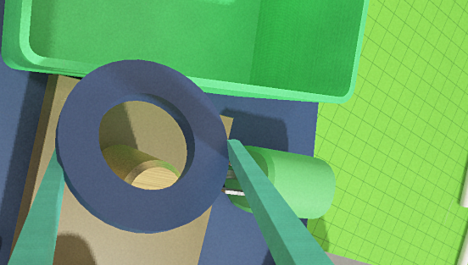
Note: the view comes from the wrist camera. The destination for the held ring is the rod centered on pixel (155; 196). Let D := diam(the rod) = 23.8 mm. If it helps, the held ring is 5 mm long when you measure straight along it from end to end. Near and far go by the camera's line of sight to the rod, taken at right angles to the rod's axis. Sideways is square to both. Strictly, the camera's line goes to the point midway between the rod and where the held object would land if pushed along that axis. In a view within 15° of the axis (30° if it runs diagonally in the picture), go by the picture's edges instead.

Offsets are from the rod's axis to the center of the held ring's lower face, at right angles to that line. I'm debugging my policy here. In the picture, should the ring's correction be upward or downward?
Downward
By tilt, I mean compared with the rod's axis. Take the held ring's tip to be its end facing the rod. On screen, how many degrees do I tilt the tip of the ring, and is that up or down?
22.3°, up
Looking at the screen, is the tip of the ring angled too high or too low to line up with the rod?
Too low
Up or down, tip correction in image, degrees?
Up 22.3°
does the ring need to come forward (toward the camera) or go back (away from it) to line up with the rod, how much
back, 21.6 mm
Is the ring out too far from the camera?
No
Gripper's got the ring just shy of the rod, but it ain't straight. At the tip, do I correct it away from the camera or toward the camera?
Toward
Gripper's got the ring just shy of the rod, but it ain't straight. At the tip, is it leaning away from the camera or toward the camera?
Away
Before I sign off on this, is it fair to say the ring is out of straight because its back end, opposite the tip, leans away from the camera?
No
